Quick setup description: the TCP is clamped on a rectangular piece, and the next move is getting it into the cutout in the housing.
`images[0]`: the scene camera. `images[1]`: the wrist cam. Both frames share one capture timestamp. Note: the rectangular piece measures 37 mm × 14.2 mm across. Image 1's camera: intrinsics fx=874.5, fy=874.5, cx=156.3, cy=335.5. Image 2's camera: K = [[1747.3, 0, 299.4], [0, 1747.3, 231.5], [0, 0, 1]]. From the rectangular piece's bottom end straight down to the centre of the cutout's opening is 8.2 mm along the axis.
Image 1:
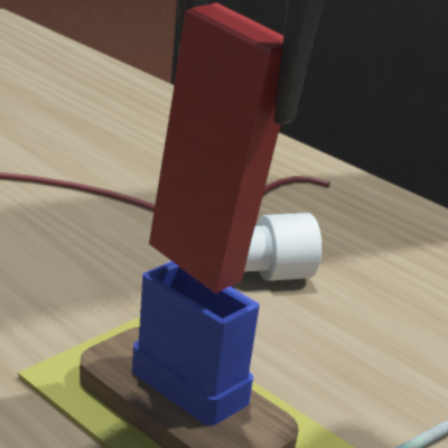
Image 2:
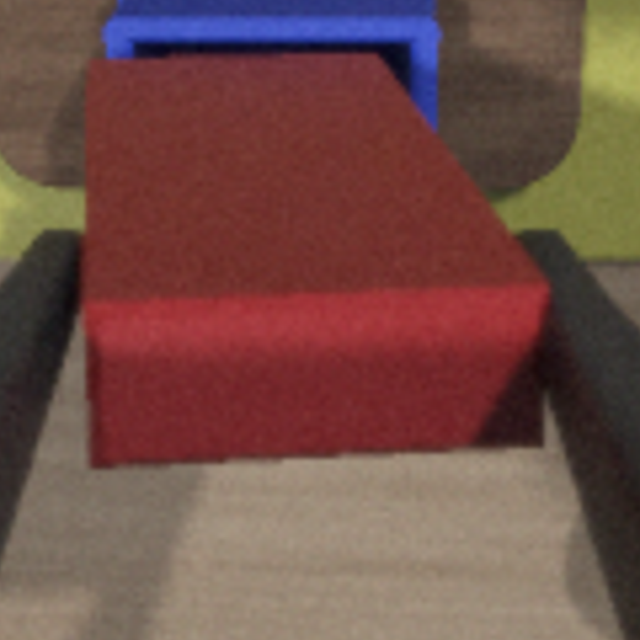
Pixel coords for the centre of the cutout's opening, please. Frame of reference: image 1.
(200, 289)
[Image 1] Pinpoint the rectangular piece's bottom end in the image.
(193, 264)
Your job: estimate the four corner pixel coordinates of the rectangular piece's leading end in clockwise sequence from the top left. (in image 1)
(152, 247), (174, 238), (236, 282), (215, 293)
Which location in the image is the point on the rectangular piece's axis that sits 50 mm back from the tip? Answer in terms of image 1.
(217, 147)
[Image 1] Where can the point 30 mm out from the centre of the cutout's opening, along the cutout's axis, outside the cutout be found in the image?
(207, 219)
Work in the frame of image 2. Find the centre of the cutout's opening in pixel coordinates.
(272, 97)
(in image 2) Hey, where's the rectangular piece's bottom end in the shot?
(232, 107)
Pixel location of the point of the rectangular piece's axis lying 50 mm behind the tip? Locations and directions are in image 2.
(269, 221)
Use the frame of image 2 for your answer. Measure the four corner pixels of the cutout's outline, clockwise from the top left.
(131, 44), (412, 44), (410, 149), (134, 149)
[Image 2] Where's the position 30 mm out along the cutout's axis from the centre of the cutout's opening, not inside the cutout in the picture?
(268, 155)
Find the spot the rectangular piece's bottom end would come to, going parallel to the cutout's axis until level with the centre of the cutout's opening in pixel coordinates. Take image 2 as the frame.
(235, 93)
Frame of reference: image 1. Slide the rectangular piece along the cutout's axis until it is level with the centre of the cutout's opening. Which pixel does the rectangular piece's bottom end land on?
(192, 283)
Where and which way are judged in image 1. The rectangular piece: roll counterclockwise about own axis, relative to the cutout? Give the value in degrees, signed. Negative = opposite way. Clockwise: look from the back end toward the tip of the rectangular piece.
0
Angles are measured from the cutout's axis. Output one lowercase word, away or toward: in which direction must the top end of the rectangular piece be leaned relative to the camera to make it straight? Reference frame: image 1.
away
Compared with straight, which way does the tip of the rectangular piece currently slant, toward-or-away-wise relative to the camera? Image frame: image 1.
Away from the camera
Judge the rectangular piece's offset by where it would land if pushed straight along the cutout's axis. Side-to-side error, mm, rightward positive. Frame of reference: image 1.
-3.3 mm
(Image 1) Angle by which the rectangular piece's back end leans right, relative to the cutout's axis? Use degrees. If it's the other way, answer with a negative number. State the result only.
5
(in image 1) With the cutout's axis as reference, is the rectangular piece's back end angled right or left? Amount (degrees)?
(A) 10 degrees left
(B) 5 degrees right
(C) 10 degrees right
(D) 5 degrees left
B
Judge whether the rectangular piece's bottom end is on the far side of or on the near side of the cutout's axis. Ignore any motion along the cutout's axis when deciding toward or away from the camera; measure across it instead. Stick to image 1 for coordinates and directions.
far side
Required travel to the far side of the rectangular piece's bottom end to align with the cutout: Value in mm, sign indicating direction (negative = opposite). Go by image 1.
-3.8
